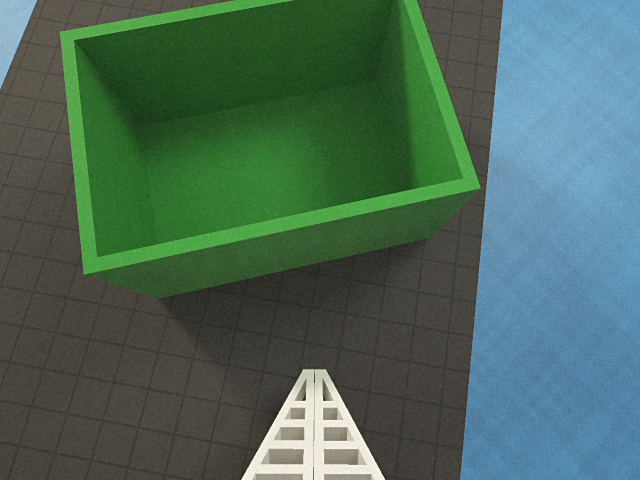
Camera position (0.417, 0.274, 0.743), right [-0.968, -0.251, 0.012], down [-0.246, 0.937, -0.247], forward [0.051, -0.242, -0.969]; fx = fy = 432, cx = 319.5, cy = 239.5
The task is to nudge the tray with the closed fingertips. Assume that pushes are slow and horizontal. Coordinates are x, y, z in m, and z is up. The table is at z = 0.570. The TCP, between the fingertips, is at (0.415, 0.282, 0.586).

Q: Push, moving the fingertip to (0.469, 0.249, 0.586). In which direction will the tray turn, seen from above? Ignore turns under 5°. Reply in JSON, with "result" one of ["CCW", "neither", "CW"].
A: {"result": "CW"}

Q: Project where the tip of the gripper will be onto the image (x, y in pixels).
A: (198, 247)

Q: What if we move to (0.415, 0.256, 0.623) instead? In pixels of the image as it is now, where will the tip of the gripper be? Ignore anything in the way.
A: (338, 287)

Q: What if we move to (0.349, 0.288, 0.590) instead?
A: (506, 447)

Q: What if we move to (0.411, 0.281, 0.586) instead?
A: (326, 373)
